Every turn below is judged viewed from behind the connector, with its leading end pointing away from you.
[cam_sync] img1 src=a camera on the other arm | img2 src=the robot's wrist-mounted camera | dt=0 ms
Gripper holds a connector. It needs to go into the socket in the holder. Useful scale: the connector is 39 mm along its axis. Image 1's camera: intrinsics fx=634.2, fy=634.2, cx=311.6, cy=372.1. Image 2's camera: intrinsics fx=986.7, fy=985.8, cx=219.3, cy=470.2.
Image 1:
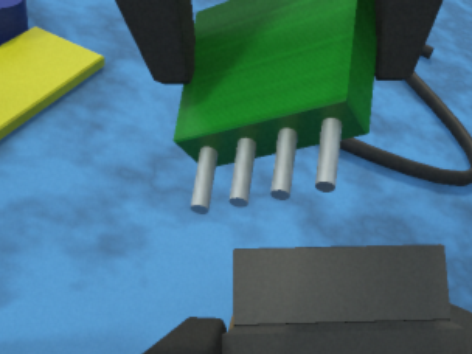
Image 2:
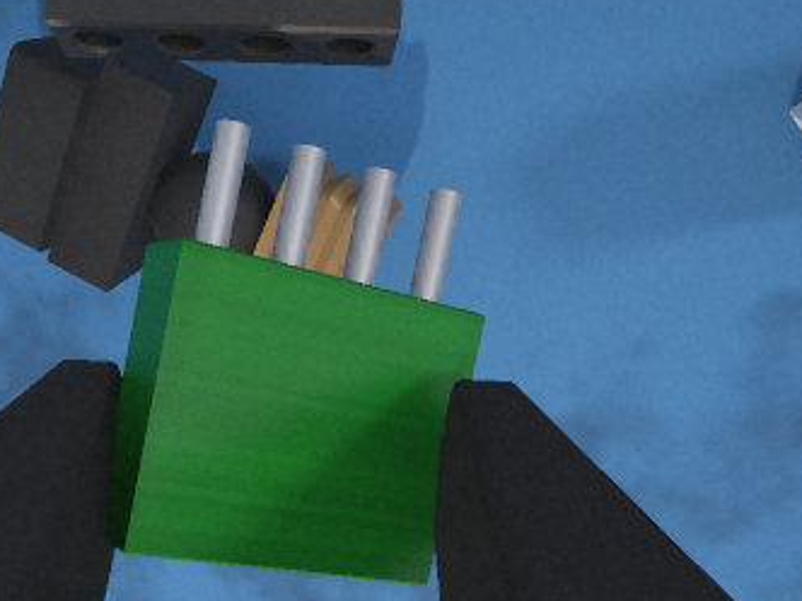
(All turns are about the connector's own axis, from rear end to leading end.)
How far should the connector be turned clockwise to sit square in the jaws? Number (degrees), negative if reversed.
-28
